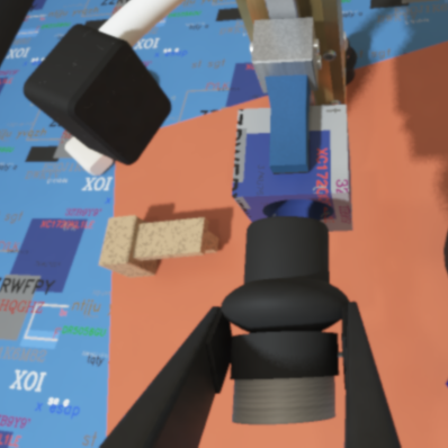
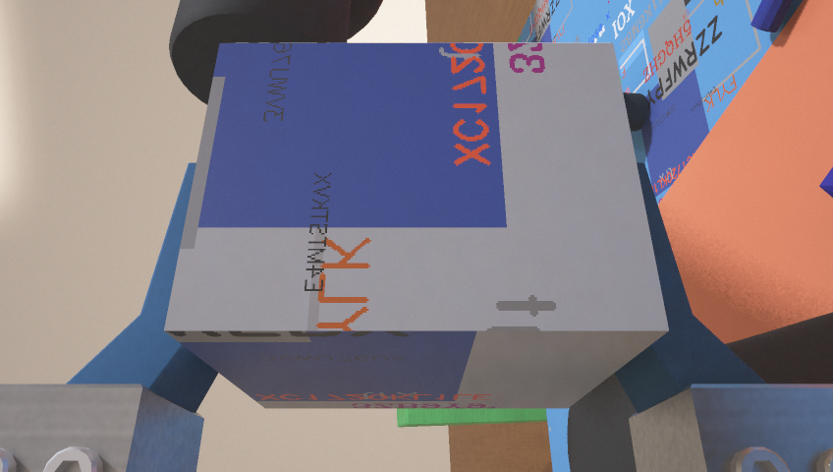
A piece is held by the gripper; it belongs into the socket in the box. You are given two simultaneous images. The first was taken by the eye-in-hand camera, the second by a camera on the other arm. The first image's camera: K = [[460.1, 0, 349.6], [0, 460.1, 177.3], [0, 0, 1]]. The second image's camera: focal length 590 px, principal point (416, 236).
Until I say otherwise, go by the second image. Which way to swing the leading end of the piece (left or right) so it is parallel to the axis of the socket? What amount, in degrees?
Right, 1.3°

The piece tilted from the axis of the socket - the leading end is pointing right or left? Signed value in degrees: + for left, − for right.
+1.3

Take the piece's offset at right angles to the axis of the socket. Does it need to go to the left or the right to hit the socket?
right

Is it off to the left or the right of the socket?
left
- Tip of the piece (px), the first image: (288, 227)
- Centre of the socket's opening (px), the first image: (298, 211)
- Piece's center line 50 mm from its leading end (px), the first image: (284, 409)
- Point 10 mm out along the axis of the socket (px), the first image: (298, 239)
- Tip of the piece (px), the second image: (257, 76)
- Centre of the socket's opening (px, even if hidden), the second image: (384, 143)
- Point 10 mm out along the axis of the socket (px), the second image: (385, 86)
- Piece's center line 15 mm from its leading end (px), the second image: (270, 2)
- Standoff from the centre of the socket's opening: 11.6 mm
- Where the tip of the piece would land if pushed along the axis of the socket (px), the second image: (247, 141)
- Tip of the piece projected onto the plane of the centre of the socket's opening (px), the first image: (289, 192)
